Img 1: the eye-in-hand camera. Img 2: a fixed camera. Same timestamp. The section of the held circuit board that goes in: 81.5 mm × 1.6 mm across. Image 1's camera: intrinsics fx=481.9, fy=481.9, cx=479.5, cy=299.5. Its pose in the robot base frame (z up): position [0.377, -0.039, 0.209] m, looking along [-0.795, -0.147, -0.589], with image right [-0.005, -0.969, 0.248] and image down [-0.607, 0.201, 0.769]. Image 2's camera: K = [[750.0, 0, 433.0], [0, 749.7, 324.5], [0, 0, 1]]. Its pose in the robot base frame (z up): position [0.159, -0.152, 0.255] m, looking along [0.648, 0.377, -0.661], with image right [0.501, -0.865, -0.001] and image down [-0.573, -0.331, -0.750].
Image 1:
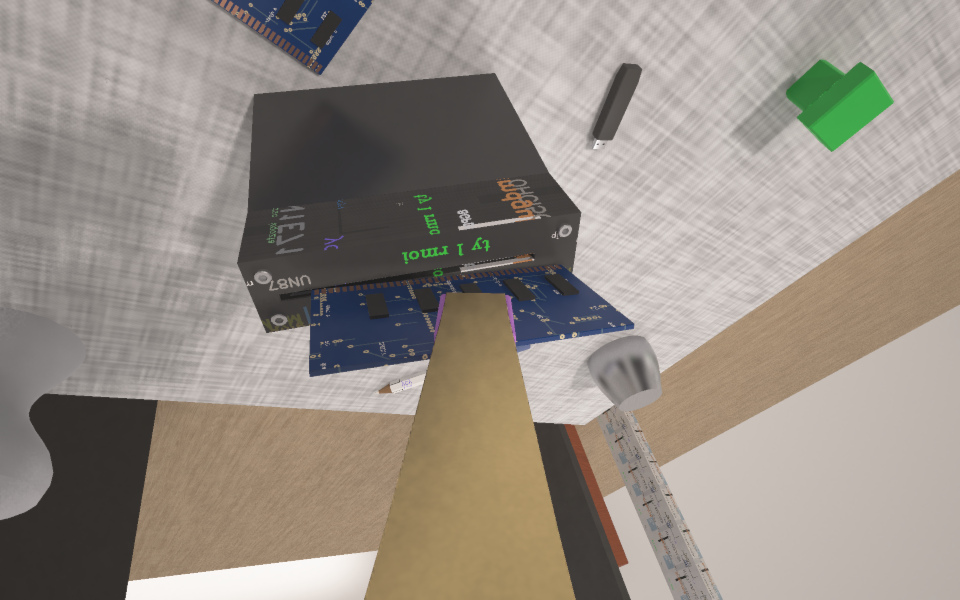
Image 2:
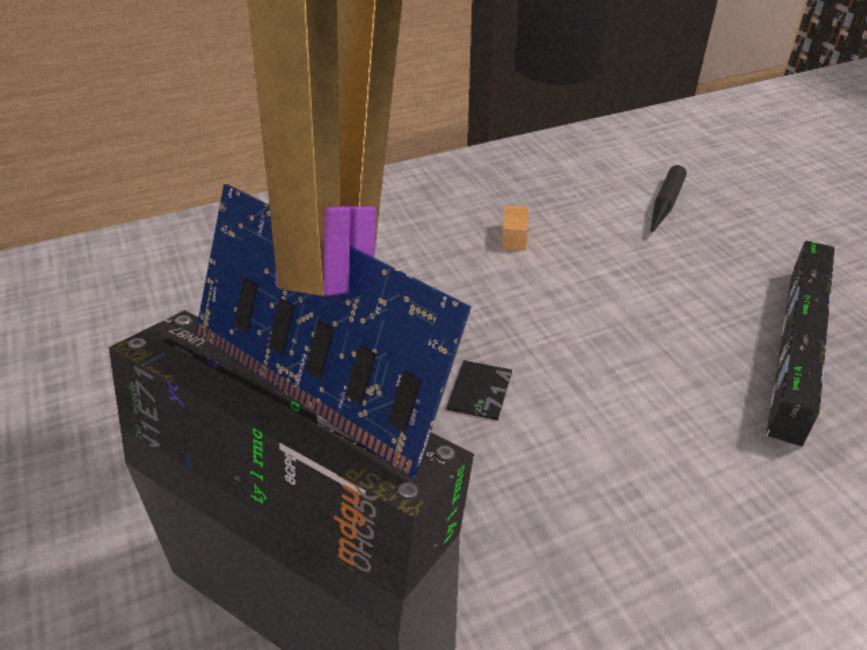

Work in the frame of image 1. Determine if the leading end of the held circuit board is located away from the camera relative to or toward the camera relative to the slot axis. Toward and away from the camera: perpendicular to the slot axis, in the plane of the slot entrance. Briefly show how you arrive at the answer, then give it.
Image 1: leading end at (444, 278), slot at (413, 276)
Image 2: leading end at (295, 398), slot at (269, 393)
Let g be the gap along the axis, d the offset away from image 1's camera, and s the offset to the right in image 1
s ≈ 9.5 mm
In image 1 it looks 3.0 mm out along the axis: 0.61 g + 0.79 d - 0.04 s = 3.0
In image 2 it looks -1.6 mm out along the axis: 0.79 g - 0.5 d - 0.35 s = -1.6
Solving: g = 3.3 mm, d = 1.7 mm
So: away
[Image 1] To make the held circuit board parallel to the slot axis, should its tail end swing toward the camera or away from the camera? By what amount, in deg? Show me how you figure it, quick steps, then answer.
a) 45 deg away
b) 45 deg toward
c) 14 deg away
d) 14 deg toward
Leading end at (444, 278)
10 mm back along its center line: (452, 290)
If it were straight, that would be at (451, 297)
The difference has a component of 5.9 px toward the camera
At about 2.48 px/mm, that's 5.9 / 2.48 = 2.4 mm
Its tail end leans asin(2.4 / 10) = 14° that way, so its leading end points away from the camera
So: c
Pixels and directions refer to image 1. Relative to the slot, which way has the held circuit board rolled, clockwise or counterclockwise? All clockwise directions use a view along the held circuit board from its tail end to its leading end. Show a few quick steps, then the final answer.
Across its leading end, its midline runs from (318, 291) to (555, 266)
Matched to the slot, that would run from (320, 302) to (555, 256)
So it's rolled about 5° clockwise
So: clockwise
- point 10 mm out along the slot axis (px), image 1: (418, 295)
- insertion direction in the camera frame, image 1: [-0.25, -0.63, 0.73]
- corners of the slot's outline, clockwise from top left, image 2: (163, 341), (170, 338), (391, 454), (386, 459)
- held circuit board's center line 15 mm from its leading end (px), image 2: (308, 348)
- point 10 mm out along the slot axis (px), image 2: (268, 363)
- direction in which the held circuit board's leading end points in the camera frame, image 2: [-0.28, 0.90, 0.34]
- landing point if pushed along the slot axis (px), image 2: (295, 408)
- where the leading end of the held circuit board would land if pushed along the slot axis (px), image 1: (442, 272)
